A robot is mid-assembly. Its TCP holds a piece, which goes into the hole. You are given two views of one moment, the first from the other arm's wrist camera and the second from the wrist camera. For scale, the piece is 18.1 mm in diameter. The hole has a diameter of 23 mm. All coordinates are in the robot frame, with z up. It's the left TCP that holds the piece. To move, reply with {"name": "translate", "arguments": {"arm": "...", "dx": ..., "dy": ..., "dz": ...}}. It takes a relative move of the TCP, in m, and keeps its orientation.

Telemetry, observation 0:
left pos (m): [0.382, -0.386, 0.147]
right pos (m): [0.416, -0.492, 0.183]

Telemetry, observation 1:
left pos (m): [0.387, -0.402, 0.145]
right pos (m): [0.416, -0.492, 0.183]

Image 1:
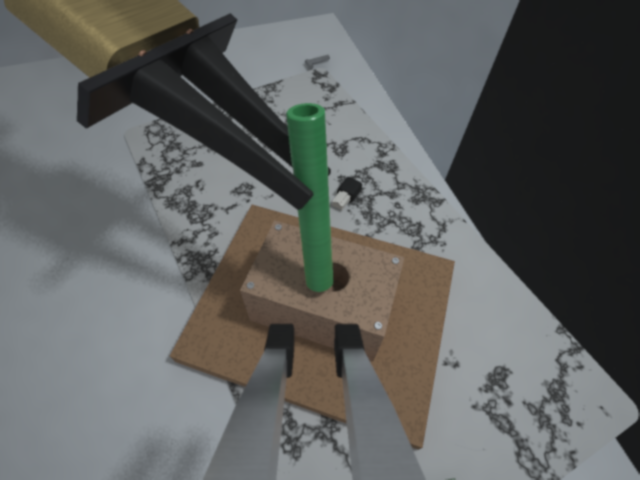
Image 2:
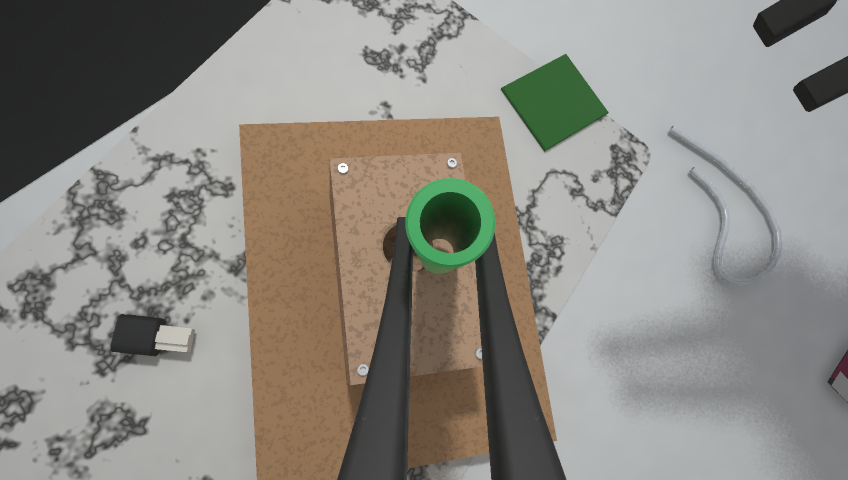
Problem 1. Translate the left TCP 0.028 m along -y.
{"name": "translate", "arguments": {"arm": "left", "dx": 0.000, "dy": -0.028, "dz": 0.000}}
